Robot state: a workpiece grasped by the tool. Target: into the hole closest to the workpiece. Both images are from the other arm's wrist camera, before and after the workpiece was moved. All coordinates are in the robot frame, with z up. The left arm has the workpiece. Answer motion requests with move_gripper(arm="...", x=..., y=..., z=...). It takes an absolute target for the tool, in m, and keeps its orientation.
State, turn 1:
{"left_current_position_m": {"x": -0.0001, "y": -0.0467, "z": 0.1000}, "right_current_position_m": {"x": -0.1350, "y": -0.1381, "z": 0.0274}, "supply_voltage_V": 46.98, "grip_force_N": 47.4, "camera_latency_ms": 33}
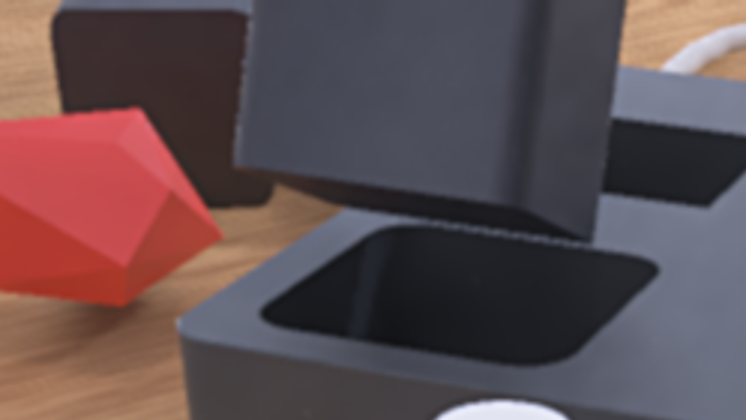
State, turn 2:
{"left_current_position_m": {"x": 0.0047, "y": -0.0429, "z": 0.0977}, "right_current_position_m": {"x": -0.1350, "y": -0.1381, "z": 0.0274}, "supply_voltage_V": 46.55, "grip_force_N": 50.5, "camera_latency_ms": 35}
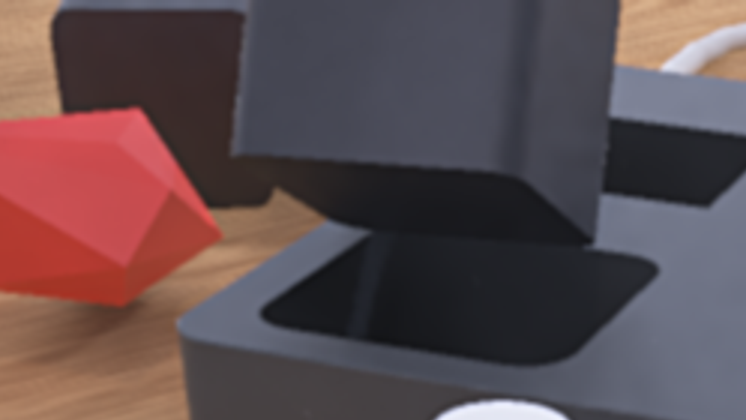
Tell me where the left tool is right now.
{"x": 0.0047, "y": -0.0429, "z": 0.0977}

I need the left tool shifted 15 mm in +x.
move_gripper(arm="left", x=0.0197, y=-0.0429, z=0.0977)
